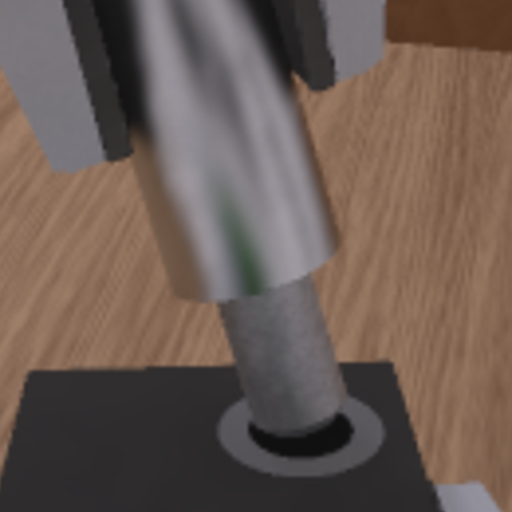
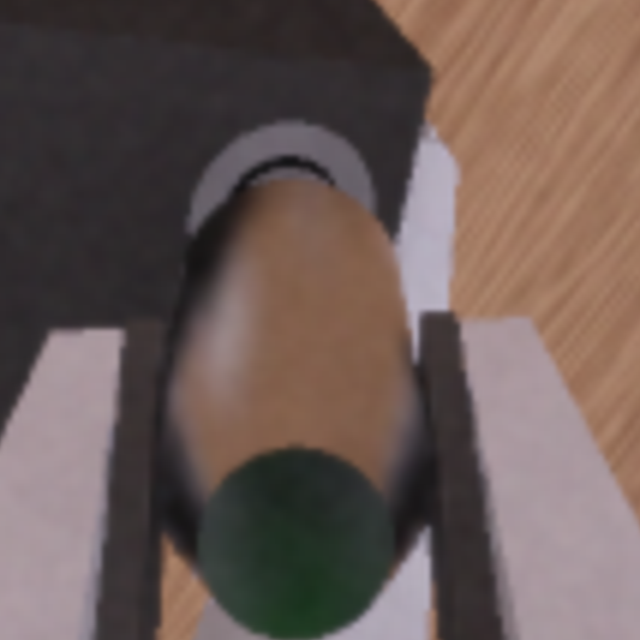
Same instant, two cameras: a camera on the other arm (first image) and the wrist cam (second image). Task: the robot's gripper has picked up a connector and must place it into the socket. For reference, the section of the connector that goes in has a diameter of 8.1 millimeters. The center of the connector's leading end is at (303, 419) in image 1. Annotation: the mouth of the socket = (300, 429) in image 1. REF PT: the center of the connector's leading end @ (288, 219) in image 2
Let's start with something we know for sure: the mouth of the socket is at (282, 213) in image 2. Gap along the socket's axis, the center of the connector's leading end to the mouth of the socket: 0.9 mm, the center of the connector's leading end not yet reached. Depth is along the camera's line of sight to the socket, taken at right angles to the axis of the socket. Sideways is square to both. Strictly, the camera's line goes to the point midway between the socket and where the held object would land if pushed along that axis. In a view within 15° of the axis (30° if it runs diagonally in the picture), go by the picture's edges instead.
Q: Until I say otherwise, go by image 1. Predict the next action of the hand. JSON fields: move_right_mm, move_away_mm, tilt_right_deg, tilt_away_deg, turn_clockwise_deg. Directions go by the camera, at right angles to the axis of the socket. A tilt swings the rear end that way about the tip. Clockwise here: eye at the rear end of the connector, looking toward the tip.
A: {"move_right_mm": -0.2, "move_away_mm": -0.1, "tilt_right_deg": 16, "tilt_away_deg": -4, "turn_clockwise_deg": 0}
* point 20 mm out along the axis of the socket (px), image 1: (300, 201)
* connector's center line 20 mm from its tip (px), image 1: (235, 193)
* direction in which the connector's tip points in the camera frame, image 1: [0.28, 0.95, 0.13]
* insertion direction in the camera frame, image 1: [0.01, 0.98, 0.22]
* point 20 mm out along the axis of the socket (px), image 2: (362, 358)
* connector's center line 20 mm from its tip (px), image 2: (291, 326)
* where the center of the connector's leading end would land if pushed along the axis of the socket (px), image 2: (285, 213)
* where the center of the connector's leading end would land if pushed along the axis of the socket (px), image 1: (303, 429)
